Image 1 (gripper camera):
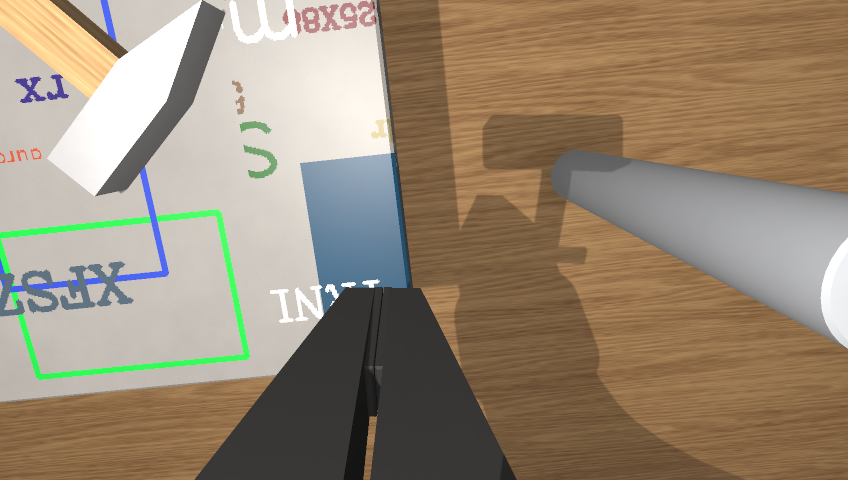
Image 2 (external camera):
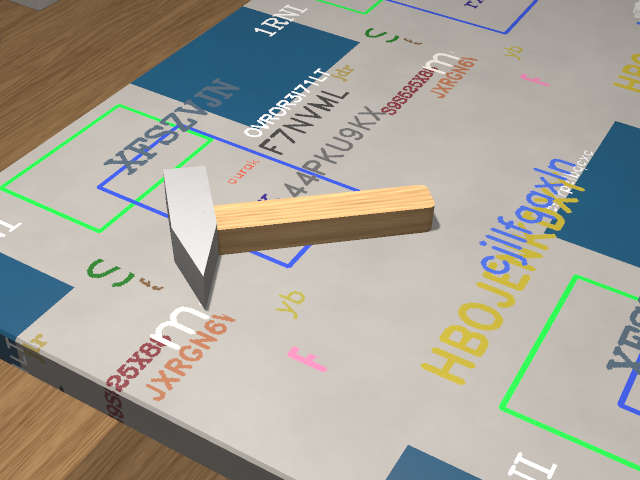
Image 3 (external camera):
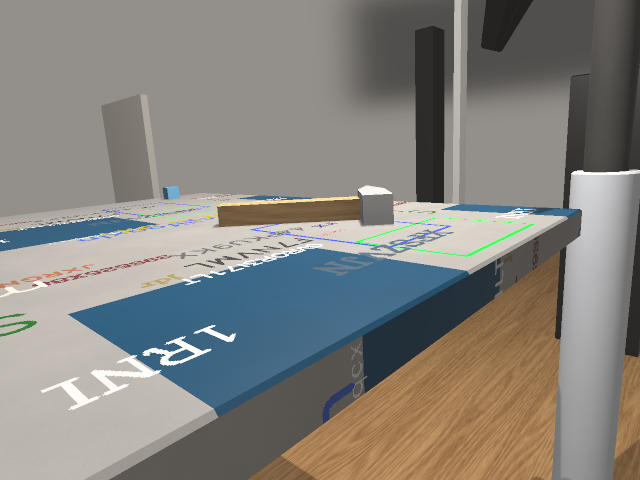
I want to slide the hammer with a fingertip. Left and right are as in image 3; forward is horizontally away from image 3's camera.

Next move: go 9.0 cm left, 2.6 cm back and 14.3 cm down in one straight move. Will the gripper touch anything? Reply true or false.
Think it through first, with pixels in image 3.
Path of the gripper's tip: (490, 50) to (416, 185)
Height above the table: 17.2 cm to 2.9 cm
Nothing is in the way.
Answer: false
